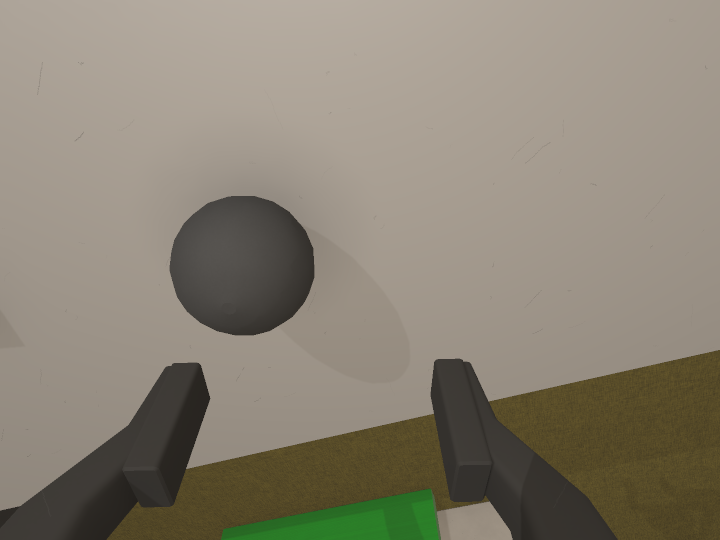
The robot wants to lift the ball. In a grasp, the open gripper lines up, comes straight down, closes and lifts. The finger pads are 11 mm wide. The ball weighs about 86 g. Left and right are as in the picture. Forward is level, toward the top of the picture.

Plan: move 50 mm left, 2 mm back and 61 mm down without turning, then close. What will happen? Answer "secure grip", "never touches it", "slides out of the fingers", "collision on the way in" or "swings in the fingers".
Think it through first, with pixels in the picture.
Open fingertips: (117, 263) and (273, 261)
Their height above the table: 67 mm
Way in: clear.
Between the pads: nothing. They close 8 mm short of it.
Answer: never touches it

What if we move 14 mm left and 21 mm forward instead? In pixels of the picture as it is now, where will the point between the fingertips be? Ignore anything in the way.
(256, 314)

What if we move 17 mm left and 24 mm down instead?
(267, 320)

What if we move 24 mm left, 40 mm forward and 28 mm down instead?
(227, 191)

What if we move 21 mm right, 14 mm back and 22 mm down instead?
(392, 357)

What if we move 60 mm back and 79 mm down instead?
(336, 343)

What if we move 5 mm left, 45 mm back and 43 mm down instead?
(320, 378)
